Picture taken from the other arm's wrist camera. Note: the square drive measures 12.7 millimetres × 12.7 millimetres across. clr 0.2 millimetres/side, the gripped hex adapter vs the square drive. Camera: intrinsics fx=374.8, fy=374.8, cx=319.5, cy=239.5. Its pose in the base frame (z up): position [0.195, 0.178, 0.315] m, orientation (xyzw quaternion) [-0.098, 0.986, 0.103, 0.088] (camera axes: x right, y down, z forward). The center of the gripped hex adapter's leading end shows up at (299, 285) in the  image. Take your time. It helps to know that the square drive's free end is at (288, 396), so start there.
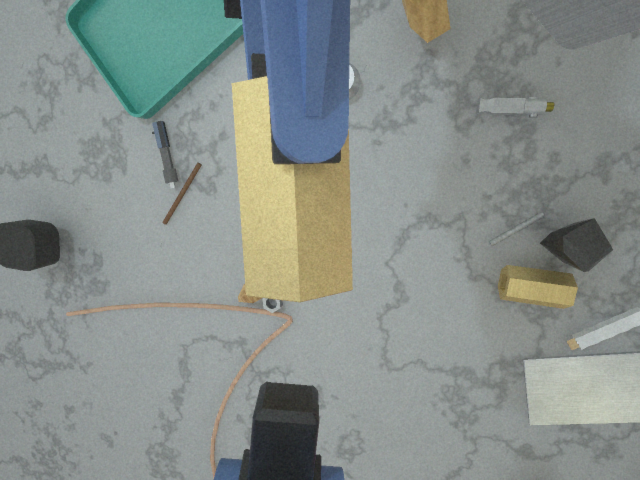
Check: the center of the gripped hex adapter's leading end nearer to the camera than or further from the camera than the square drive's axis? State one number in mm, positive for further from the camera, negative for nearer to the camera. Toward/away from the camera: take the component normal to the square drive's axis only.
19.5
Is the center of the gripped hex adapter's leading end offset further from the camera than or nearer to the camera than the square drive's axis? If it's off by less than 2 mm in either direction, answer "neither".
further
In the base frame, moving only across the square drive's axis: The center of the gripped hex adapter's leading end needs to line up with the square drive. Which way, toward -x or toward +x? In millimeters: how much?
-x, 4.1 mm
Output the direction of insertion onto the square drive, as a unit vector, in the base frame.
[-0.09, 0.99, 0.07]
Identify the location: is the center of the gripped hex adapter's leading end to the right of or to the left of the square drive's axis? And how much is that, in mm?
0.0 mm
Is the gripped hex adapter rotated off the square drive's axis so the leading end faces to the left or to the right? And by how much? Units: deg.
right, 8 degrees
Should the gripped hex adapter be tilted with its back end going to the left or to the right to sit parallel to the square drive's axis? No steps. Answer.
right
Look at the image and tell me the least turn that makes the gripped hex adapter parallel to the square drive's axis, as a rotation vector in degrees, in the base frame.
[2, 1, -8]
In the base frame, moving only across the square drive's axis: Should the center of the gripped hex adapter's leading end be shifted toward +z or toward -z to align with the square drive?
+z
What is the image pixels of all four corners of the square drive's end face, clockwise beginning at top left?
(265, 380), (314, 384), (314, 414), (259, 409)
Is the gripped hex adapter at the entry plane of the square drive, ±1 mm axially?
no
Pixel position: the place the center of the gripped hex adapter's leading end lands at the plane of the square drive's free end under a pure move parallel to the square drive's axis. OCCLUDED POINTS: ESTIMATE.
(292, 353)
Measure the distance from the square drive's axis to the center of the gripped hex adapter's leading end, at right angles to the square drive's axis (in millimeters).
19.5 mm
